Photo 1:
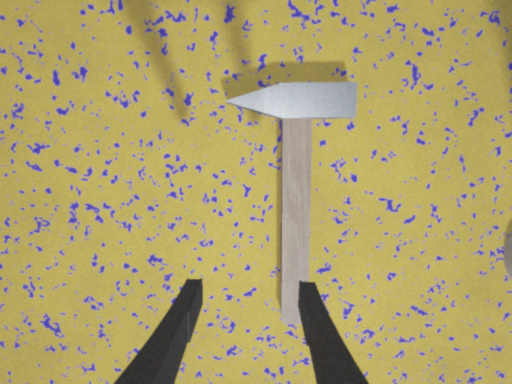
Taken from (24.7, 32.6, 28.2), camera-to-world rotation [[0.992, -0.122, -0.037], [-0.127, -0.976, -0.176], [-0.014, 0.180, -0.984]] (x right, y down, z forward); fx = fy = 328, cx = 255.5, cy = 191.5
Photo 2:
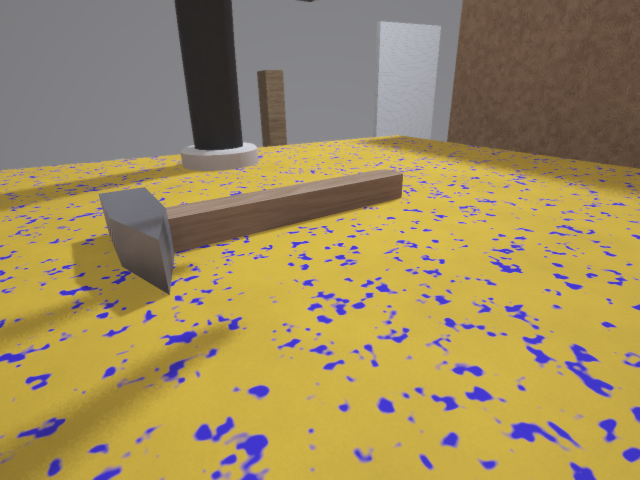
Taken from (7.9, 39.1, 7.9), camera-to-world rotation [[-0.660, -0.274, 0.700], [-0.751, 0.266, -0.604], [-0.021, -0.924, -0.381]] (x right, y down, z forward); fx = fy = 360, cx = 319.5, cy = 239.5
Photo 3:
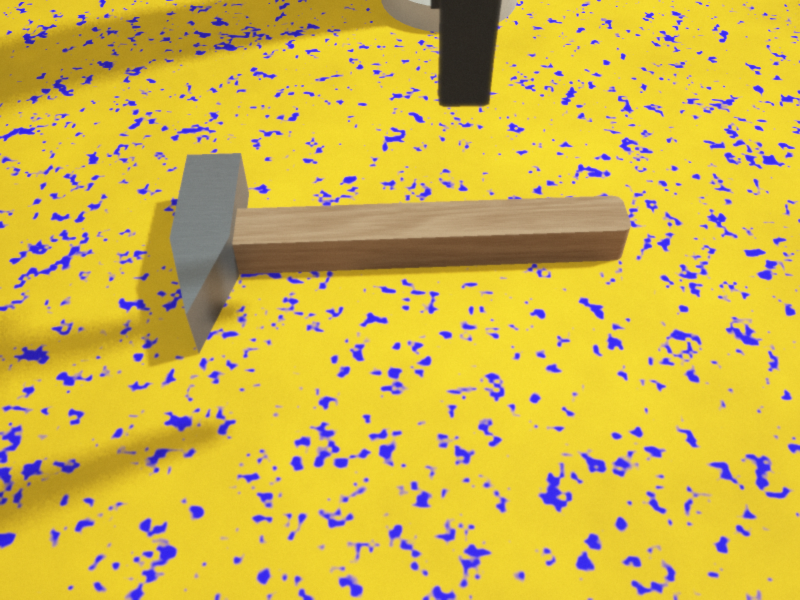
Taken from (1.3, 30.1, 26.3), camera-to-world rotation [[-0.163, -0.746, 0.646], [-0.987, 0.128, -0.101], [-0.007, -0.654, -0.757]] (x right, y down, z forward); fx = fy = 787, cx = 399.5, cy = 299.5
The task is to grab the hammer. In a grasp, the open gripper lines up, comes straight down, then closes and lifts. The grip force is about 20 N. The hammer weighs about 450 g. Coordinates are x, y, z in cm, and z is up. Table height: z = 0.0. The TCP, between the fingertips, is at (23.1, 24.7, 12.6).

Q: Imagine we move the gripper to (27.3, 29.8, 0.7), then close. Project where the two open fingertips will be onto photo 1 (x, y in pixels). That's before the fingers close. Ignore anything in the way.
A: (267, 161) and (325, 162)

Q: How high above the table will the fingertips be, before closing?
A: 0.7 cm

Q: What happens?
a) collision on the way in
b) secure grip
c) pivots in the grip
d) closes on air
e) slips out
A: b

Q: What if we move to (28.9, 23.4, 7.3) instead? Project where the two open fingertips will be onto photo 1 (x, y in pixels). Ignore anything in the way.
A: (303, 262) and (377, 264)

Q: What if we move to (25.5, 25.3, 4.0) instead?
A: (251, 226) and (315, 227)
